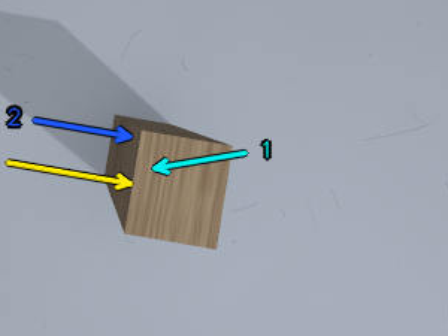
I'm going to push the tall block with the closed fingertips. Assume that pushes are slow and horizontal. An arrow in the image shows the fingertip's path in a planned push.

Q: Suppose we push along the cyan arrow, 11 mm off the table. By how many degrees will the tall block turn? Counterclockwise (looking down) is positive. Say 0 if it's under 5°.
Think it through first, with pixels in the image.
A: The push goes from (245, 153) to (155, 168).
In the image, it goes mostly left.
The center of mass is at (153, 165). Projected to the push's height, it's at (140, 153).
The push's line passes below the center of mass.
Pushing left, below the center of mass, turns it clockwise.
Answer: -13
